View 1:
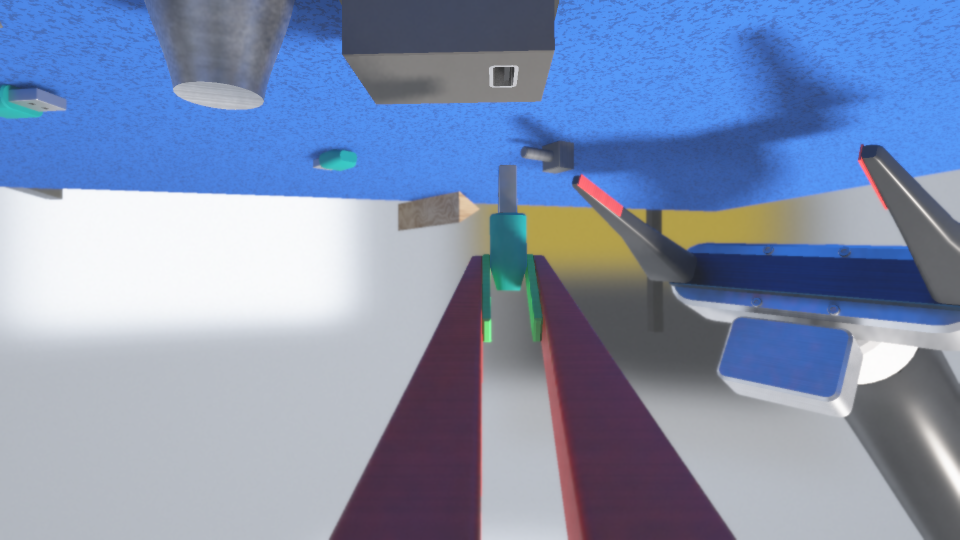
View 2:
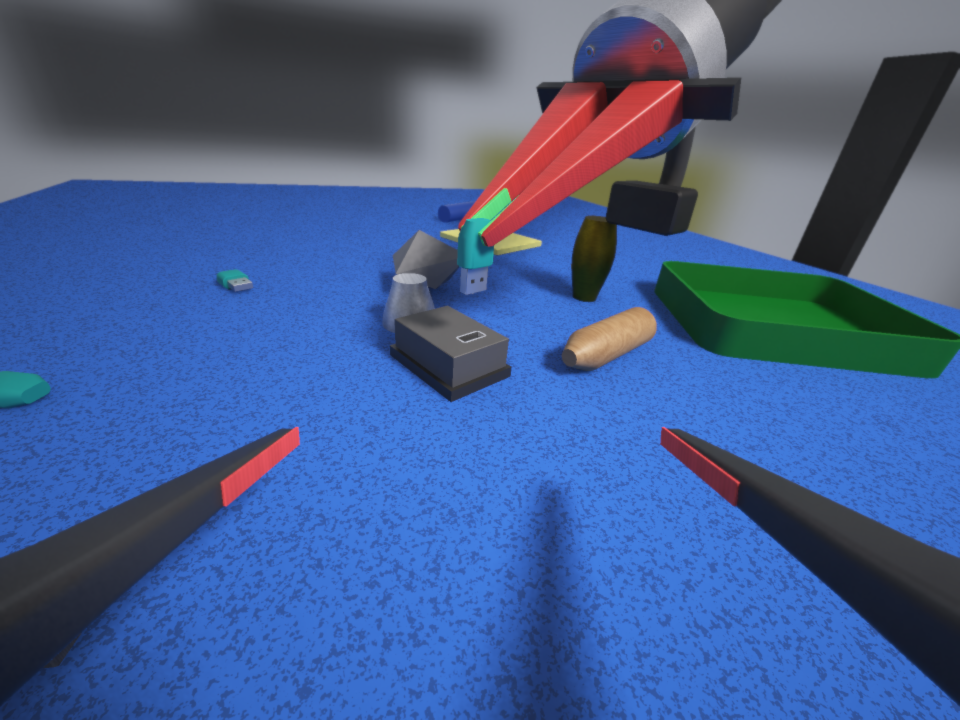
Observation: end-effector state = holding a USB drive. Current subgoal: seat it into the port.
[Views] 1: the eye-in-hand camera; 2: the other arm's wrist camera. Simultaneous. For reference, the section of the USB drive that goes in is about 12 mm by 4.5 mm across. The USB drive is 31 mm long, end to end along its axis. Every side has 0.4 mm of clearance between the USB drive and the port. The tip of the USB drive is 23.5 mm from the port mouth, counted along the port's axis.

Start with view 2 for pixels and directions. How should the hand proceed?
Shift the USB drive 1 mm to the right and 1 mm away from the viewer. Then push it straight in.

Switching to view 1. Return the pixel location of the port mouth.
[503, 76]

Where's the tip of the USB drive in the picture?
[506, 169]

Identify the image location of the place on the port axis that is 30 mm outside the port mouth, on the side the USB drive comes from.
[504, 194]

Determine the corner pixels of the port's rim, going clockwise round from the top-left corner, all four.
[493, 67], [514, 66], [512, 85], [493, 86]

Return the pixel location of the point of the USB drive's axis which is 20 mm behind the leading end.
[507, 247]

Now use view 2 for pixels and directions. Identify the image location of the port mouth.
[471, 336]

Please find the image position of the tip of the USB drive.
[473, 291]

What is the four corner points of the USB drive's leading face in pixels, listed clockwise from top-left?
[459, 292], [480, 287], [486, 290], [465, 295]

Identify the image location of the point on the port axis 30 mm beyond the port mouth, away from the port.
[475, 276]

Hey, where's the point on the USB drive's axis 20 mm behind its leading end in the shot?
[476, 246]

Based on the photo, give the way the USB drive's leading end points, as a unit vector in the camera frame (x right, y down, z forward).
[-0.07, 0.87, 0.49]

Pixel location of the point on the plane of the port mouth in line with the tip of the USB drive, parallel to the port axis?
[470, 337]

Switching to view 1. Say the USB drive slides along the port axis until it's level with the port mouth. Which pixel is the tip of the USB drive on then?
[506, 78]

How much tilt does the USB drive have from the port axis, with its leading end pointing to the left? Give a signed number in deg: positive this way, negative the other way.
0
